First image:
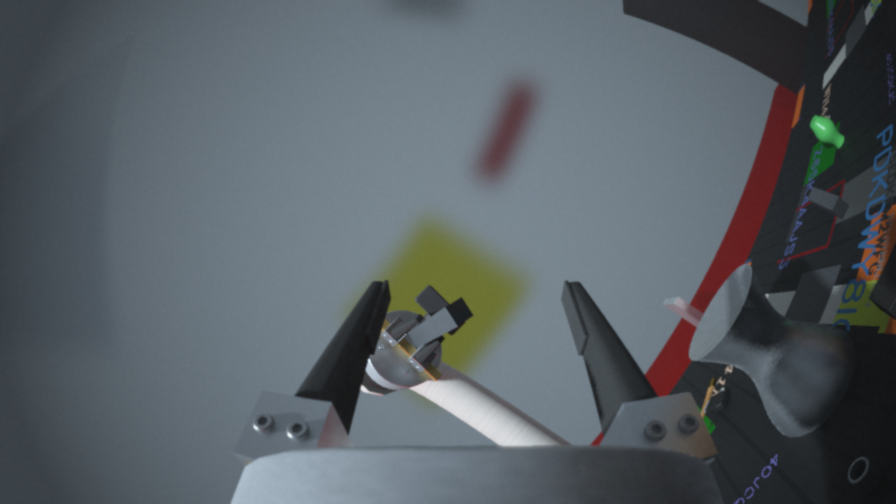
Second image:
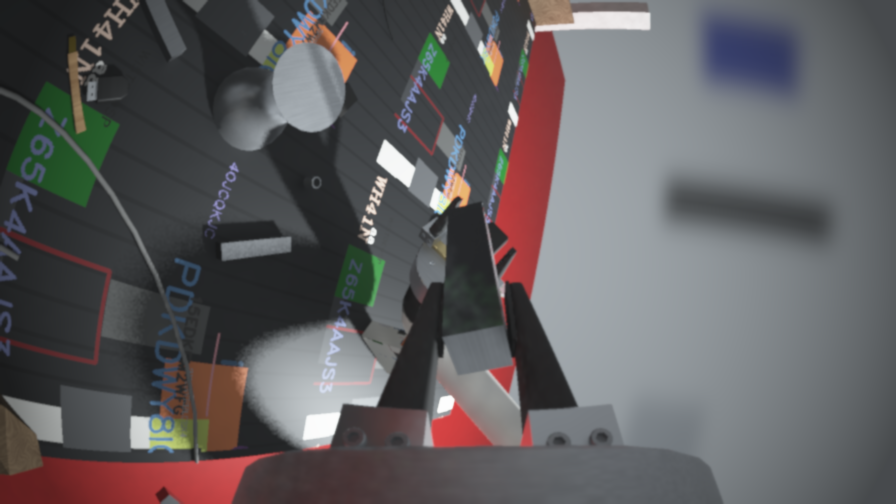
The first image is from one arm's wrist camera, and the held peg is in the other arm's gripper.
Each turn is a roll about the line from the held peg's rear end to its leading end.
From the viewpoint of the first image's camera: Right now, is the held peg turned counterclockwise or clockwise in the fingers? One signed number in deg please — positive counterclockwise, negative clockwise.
-13

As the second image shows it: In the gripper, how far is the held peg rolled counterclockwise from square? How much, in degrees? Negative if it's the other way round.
13

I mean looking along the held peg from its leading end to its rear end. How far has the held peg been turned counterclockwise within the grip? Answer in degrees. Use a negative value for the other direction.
-13

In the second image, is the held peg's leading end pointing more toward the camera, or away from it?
away

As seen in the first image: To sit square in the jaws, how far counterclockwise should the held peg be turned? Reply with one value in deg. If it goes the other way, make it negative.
13
